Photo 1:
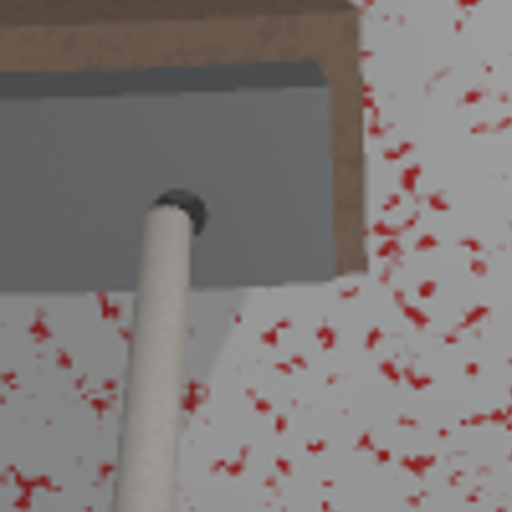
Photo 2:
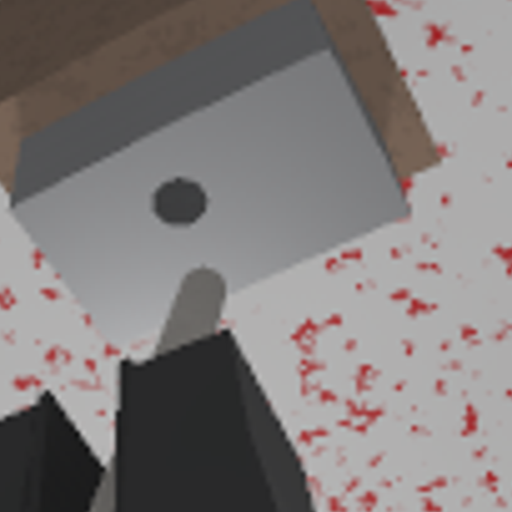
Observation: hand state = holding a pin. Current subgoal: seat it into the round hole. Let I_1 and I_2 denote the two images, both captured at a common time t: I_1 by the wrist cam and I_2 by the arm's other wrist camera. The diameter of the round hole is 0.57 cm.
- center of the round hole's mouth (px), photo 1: (179, 215)
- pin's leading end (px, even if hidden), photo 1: (167, 221)
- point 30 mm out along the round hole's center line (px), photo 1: (167, 329)
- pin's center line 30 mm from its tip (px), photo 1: (146, 470)
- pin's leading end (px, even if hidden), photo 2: (204, 288)
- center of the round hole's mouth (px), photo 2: (179, 202)
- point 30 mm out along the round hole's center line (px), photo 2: (190, 386)
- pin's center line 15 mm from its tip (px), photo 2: (188, 336)
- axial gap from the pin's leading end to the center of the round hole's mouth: 12.0 mm
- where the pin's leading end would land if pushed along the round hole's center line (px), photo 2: (198, 223)
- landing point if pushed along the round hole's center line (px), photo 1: (172, 186)

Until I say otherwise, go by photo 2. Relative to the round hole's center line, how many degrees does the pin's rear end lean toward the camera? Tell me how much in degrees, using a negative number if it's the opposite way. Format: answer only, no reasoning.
19

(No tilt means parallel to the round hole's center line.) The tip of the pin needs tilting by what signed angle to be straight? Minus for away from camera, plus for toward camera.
+19°

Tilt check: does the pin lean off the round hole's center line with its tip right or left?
right

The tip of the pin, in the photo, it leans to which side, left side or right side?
right

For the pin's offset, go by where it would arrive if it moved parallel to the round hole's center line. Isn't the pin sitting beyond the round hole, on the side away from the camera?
Yes

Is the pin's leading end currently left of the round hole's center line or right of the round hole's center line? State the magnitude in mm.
right, 1.8 mm
